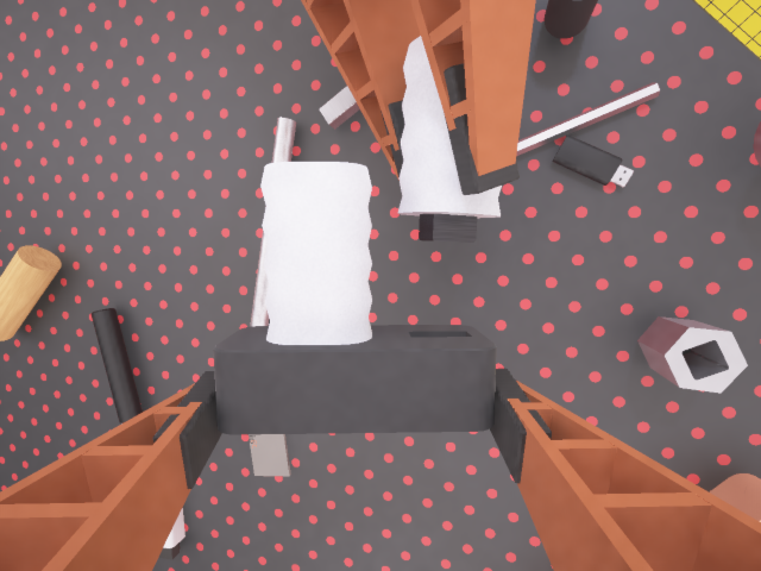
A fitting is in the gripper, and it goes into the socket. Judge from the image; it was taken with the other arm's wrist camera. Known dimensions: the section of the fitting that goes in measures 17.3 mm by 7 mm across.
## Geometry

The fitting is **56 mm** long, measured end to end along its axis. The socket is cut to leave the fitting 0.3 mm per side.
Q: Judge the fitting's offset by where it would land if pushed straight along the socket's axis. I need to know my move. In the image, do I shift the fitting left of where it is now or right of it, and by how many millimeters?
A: Left of it, 1.9 mm
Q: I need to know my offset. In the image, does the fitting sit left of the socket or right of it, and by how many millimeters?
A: Right of it, 1.9 mm
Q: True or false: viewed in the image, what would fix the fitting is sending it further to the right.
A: False
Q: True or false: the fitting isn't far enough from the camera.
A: False
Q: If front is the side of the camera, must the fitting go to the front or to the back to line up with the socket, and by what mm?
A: To the front, 8.8 mm.
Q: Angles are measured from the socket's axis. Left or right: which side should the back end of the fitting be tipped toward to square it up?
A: Left
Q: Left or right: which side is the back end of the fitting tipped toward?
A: Right
